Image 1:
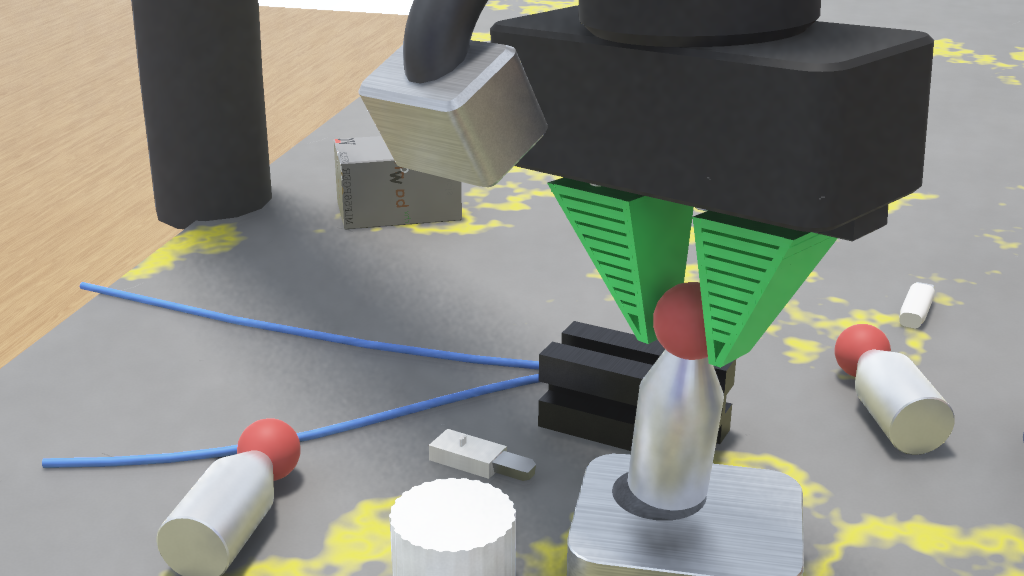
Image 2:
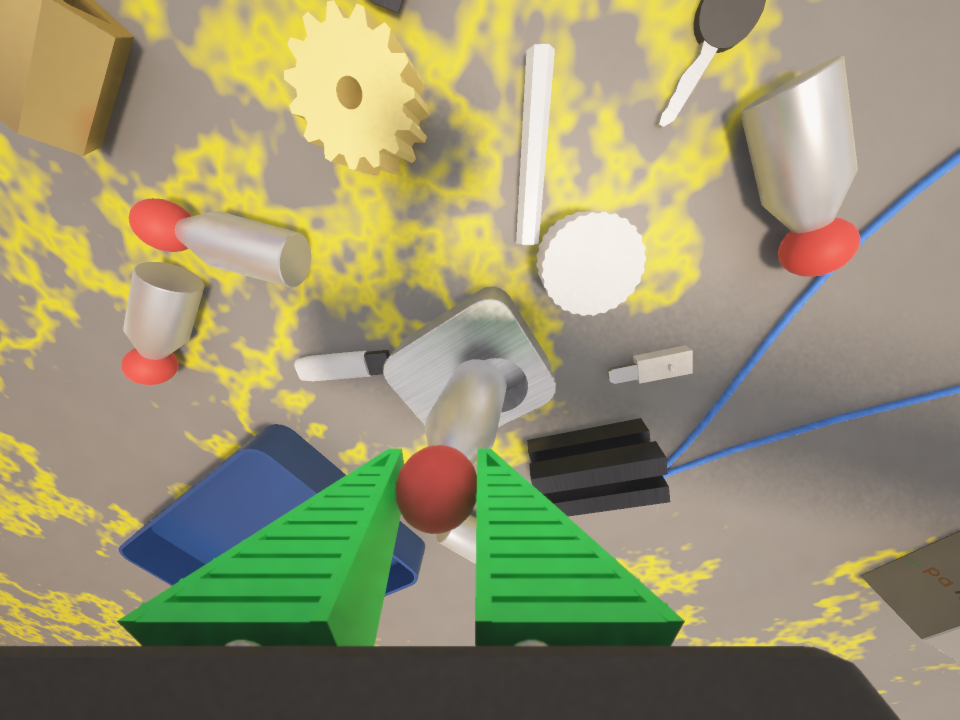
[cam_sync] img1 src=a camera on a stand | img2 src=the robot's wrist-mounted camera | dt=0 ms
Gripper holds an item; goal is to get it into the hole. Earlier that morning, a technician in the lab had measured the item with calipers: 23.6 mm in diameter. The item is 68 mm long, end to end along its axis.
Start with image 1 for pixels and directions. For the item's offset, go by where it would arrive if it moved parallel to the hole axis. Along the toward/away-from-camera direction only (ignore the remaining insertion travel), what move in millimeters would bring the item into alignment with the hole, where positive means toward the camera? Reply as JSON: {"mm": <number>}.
{"mm": -9}
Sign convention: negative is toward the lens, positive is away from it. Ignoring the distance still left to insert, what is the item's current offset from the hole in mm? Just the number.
-9
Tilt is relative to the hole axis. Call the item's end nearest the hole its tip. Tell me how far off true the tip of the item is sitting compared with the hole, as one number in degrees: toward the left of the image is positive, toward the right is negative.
4°
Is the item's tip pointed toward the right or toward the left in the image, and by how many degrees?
Toward the left, 4°
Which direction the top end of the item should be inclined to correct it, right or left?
It should be inclined to the left.
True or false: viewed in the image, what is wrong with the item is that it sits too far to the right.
True
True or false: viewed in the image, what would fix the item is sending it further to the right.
False
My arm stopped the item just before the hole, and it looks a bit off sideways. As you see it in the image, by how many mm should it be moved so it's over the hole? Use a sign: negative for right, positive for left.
+2 mm
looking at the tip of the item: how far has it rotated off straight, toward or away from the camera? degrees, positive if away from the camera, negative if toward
+5°
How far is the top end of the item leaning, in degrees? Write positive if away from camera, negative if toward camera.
-5°
